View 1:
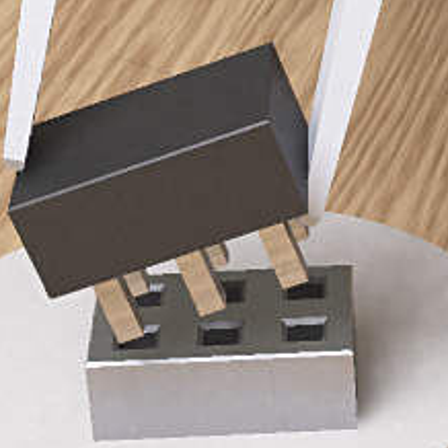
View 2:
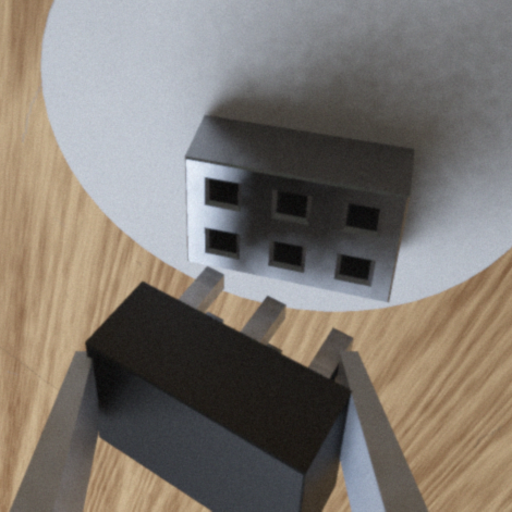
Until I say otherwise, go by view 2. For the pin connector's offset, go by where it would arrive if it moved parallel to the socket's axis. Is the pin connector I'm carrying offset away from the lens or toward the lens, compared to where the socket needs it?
It's offset away from the lens.
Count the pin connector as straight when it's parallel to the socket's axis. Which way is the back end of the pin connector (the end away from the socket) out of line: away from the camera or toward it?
Away from the camera
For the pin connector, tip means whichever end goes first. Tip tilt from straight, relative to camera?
2° toward the camera.
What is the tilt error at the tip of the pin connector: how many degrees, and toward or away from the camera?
2° toward the camera
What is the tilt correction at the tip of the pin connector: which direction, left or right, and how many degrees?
Left, 17°
